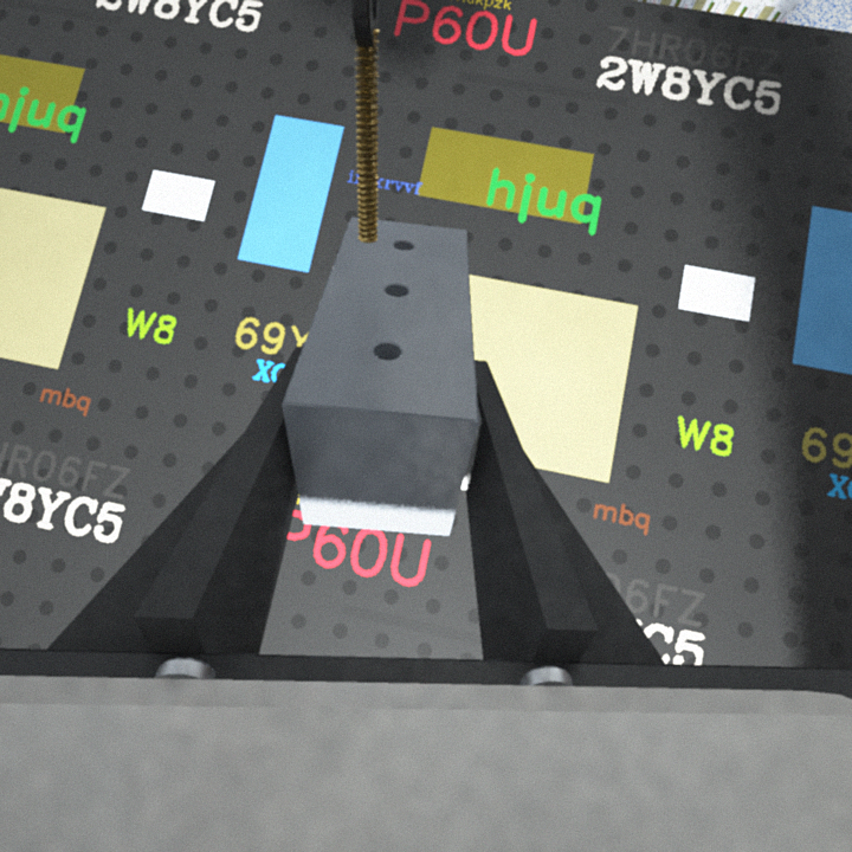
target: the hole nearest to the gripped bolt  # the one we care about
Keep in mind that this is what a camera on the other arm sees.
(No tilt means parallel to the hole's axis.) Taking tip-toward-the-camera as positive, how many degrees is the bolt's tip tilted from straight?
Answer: 3 degrees

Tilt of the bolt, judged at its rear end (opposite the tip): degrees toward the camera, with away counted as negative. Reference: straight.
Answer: -3°

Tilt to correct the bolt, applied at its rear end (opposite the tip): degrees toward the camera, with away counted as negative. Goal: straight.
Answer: 3°

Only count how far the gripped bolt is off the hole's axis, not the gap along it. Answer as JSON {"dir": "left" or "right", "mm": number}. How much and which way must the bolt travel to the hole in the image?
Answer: {"dir": "right", "mm": 6.2}

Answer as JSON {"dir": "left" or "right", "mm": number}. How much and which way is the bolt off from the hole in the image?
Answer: {"dir": "left", "mm": 6.2}

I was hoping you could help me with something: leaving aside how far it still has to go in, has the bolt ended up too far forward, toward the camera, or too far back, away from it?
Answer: back

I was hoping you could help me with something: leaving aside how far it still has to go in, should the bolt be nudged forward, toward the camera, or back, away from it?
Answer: forward

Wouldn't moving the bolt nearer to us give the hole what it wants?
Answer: Yes
